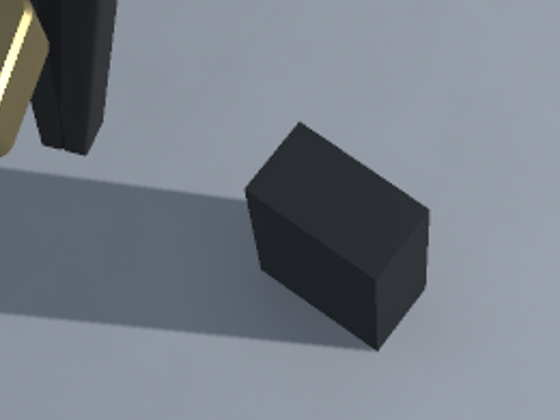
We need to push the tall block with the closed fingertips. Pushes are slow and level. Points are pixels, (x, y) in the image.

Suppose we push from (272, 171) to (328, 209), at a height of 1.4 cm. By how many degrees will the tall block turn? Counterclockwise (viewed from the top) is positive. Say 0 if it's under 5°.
-14
